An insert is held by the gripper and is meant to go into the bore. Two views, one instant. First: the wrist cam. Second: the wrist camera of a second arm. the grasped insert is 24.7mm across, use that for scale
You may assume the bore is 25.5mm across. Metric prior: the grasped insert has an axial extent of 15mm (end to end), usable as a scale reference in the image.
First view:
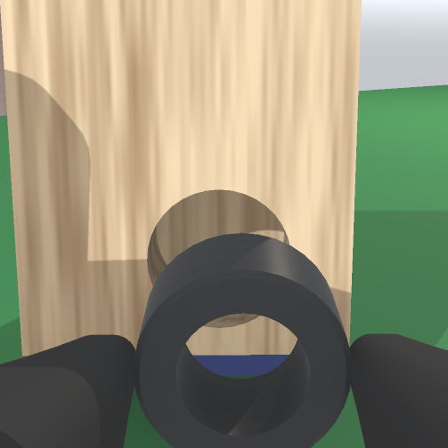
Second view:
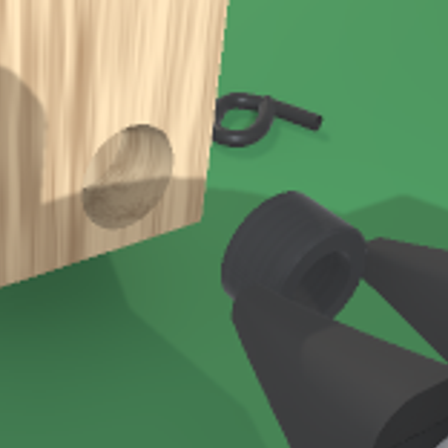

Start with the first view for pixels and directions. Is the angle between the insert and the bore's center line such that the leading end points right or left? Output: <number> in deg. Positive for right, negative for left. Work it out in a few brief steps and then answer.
Leading end at (241, 325)
10 mm back along its center line: (242, 358)
If it were straight, that would be at (242, 355)
The difference has a component of 0.0 px left
At about 8.54 px/mm, that's 0.0 / 8.54 = 0.0 mm
Its tail end leans asin(0.0 / 10) = 0° that way
Answer: 0

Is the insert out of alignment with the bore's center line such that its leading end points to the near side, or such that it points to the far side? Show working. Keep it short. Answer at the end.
If it were straight, the insert would be seen about 21° from end-on
It's seen about 23° from end-on
Its tail end leans 23 - 21 = 2° to the far side, so its leading end points to the near side
Answer: Near side

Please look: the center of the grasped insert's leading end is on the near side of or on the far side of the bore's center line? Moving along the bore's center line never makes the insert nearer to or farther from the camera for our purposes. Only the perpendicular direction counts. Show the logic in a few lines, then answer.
The first view: leading end at (241, 325), bore at (219, 260)
The second view: leading end at (269, 247), bore at (128, 178)
Let g be the gap along the axis, d the offset away from the first view's camera, and s the offset to the right in the first view
s ≈ 3.2 mm
In the first view it looks 8.3 mm out along the axis: 0.28 g + 0.96 d - 0.04 s = 8.3
In the second view it looks 30.5 mm out along the axis: 0.71 g + 0.46 d + 0.53 s = 30.5
Solving: g = 43.0 mm, d = -3.8 mm
Answer: Near side
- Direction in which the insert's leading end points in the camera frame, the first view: [-0.02, -0.28, 0.96]
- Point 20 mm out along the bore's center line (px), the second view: (183, 217)
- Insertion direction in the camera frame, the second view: [-0.57, -0.53, 0.63]
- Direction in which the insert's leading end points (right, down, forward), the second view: [-0.57, -0.55, 0.61]
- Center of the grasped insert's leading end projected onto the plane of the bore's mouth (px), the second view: (141, 159)
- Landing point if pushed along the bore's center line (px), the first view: (237, 239)

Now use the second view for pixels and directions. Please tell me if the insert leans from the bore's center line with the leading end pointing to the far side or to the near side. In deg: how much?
Near side, 1°
